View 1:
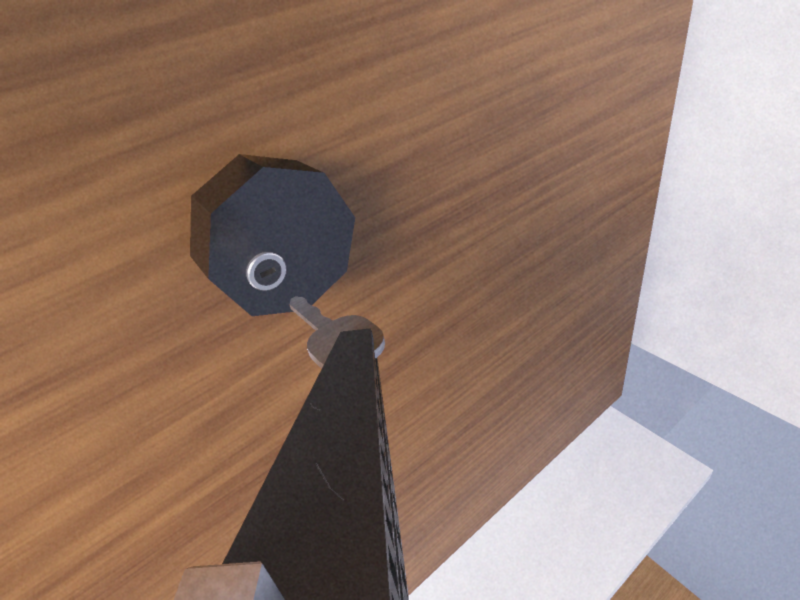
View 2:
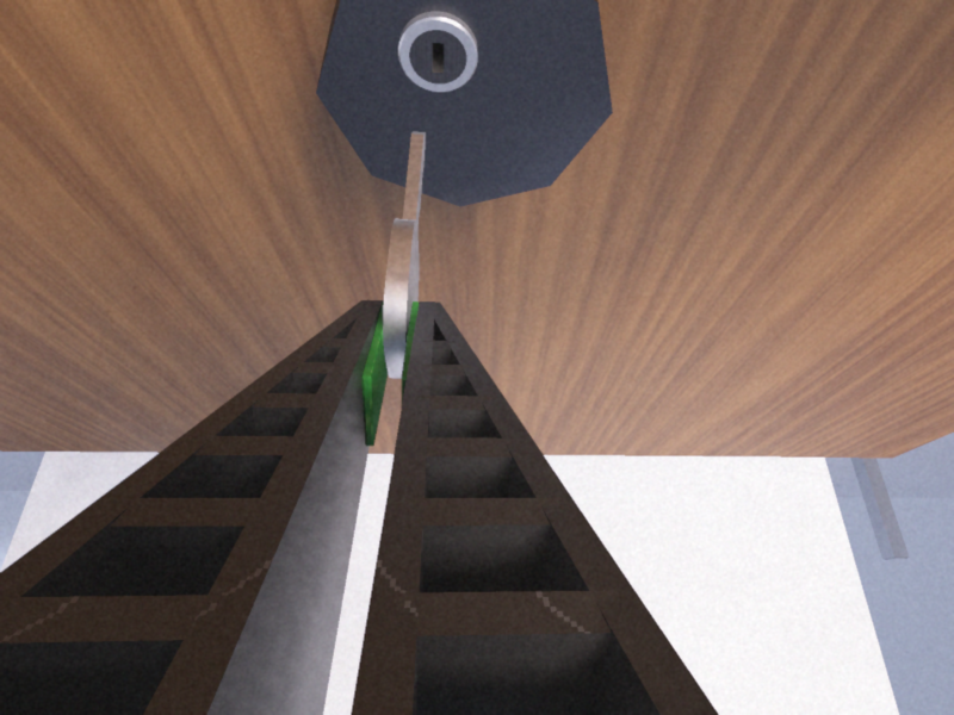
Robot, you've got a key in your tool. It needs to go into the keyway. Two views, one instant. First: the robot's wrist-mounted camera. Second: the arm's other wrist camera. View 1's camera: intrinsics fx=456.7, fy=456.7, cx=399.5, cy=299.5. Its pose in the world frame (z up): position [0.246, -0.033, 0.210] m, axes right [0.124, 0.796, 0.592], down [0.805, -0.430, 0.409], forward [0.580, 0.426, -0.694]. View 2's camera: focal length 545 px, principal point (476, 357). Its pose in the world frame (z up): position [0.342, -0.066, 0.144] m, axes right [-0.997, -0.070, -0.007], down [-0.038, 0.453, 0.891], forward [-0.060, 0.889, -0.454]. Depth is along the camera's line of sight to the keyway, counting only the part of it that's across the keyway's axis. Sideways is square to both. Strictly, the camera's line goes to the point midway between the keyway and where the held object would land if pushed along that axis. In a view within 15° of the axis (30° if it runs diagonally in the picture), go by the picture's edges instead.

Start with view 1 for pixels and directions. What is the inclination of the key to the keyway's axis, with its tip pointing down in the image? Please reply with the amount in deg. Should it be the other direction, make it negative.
2
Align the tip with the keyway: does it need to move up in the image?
Yes
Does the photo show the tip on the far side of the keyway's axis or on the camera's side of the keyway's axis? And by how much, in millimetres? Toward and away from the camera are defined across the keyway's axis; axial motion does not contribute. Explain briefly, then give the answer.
View 1: tip at (293, 299), keyway at (267, 272)
View 2: tip at (419, 135), keyway at (438, 58)
Let g be the gap along the axis, d the offset away from view 1's camera, and s the offset downward in view 1
s ≈ 0.9 mm
In view 1 it looks 15.0 mm out along the axis: 0.52 g + 0.85 d = 15.0
In view 2 it looks -2.8 mm across the axis (right is positive): -0.89 d - 0.45 s = -2.8
Solving: g = 24.4 mm, d = 2.7 mm
=> Far side, 2.7 mm
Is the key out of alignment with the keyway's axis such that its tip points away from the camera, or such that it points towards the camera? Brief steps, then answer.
If it were straight, the key would be seen about 36° from end-on
It's seen about 38° from end-on
Its back end leans 38 - 36 = 2° away from the camera, so its tip points towards the camera
=> Towards
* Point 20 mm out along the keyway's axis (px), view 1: (286, 290)
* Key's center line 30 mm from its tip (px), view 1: (333, 332)
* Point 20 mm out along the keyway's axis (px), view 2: (434, 120)
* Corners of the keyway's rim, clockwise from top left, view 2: (432, 42), (444, 43), (443, 73), (432, 72)
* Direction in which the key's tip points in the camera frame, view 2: [0.03, -0.91, 0.41]
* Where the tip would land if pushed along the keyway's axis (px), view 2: (425, 58)
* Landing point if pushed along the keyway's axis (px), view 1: (270, 277)
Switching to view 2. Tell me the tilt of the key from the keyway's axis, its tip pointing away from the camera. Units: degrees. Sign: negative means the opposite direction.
-3
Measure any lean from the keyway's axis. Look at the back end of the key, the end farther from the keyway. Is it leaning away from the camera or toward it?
Away
